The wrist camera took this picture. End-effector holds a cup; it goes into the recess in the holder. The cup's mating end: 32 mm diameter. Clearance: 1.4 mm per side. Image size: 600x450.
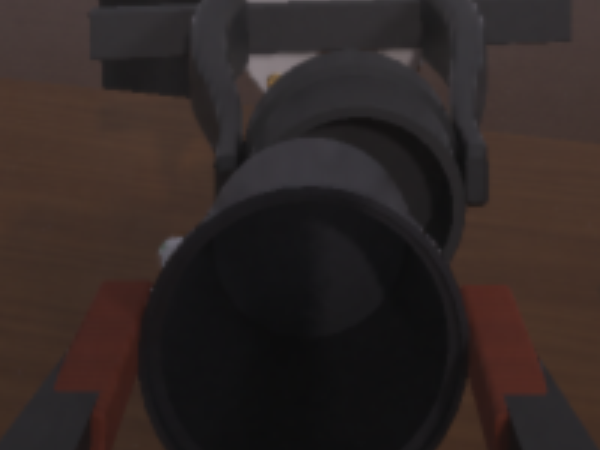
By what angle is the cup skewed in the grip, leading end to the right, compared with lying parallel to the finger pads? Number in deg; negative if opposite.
0

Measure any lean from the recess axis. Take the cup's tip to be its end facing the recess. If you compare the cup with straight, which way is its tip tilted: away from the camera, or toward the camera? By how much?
Away from the camera, 5 degrees

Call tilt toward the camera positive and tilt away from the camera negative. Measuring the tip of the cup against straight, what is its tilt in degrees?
-5°

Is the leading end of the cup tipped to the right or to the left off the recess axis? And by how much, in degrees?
1 degree right

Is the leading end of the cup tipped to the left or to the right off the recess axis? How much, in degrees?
1 degree right

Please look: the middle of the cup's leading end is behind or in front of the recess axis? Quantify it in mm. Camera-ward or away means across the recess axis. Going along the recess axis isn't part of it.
6 mm in front

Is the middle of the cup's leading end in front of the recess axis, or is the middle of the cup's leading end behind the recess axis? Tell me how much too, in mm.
6 mm in front

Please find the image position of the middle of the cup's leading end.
[309, 239]

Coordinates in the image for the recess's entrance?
[356, 212]

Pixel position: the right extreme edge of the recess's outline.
[453, 203]

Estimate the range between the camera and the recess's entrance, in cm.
21.6 cm

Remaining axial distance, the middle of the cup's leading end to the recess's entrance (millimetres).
21 mm
